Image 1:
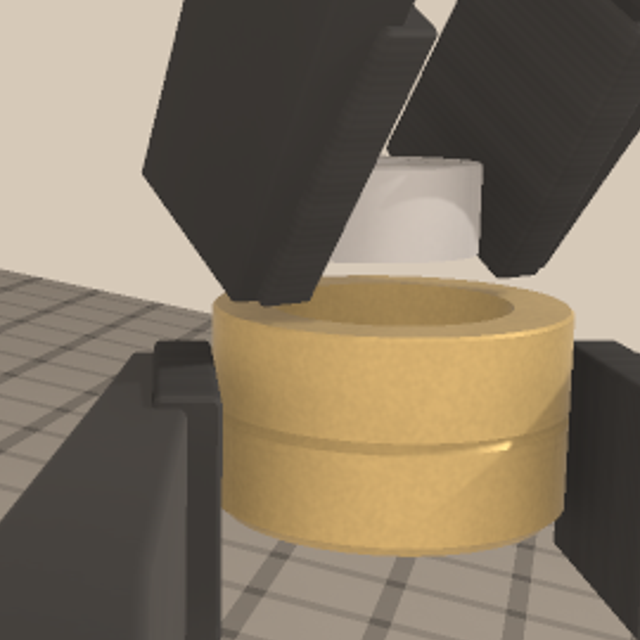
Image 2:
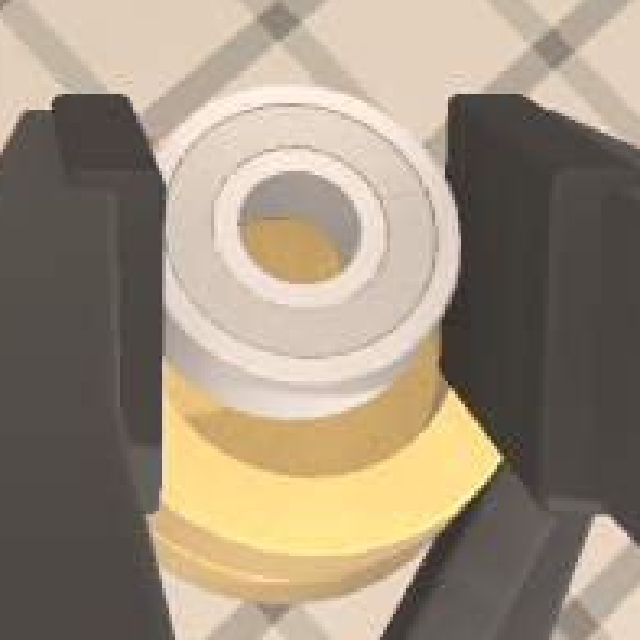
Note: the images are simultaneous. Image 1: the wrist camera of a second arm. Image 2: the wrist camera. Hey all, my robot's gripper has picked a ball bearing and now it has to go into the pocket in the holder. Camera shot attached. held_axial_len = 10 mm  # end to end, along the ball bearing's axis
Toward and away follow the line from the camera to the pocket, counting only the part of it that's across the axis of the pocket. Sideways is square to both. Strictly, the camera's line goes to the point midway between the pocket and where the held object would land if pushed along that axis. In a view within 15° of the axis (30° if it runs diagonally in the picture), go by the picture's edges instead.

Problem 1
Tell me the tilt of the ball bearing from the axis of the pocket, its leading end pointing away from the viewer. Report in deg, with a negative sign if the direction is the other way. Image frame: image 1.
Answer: -2
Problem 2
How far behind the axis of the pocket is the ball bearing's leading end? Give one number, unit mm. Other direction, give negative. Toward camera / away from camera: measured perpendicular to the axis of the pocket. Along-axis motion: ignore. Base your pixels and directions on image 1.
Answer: +0.7
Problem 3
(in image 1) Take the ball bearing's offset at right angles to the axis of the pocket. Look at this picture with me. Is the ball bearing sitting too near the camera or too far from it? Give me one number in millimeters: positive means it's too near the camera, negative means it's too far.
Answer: -0.7 mm
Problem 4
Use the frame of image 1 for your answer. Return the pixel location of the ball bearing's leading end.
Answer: (359, 249)
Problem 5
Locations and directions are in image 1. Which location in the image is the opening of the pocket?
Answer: (390, 303)
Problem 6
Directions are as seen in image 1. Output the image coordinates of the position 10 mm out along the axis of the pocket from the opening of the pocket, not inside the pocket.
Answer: (393, 217)
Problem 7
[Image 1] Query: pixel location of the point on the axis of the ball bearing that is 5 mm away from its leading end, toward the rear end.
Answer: (360, 206)
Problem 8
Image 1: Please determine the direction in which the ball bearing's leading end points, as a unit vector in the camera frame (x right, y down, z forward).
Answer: [-0.01, 0.98, 0.18]
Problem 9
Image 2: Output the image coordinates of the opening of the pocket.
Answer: (301, 324)
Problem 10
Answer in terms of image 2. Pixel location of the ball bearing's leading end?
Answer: (280, 270)
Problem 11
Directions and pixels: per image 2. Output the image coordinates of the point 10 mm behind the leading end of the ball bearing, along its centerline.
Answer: (299, 228)
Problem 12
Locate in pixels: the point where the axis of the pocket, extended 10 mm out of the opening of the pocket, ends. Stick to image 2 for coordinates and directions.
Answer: (317, 288)
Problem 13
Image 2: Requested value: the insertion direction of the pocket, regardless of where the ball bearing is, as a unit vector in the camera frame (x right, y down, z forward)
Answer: [0.02, 0.41, 0.91]
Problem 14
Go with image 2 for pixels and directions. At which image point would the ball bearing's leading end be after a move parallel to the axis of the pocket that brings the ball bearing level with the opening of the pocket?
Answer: (272, 292)
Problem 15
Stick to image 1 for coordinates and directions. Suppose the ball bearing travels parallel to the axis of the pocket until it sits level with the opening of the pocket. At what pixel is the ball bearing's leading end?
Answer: (357, 301)
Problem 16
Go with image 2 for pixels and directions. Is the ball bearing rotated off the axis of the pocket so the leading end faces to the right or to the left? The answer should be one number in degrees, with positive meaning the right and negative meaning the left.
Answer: -1
